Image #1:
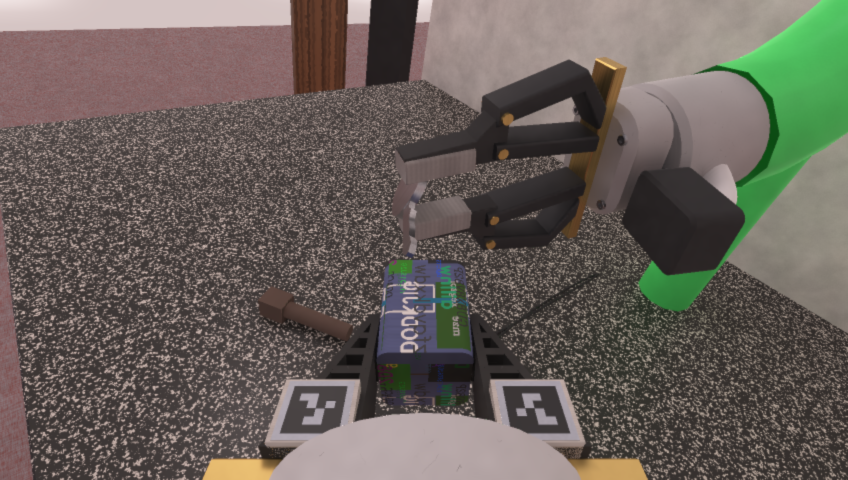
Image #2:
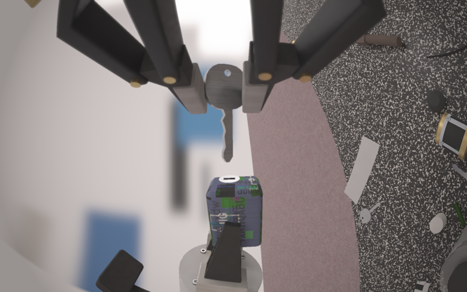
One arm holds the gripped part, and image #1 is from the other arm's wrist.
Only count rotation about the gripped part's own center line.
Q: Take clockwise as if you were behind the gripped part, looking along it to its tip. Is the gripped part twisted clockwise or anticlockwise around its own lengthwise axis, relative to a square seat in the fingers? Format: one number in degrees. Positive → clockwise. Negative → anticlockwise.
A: -31
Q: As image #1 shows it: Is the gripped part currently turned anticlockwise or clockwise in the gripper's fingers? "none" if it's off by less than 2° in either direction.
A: clockwise
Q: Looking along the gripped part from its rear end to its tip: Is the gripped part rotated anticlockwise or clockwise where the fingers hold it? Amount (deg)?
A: anticlockwise, 31°
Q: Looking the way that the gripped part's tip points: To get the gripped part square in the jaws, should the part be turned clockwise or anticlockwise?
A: clockwise
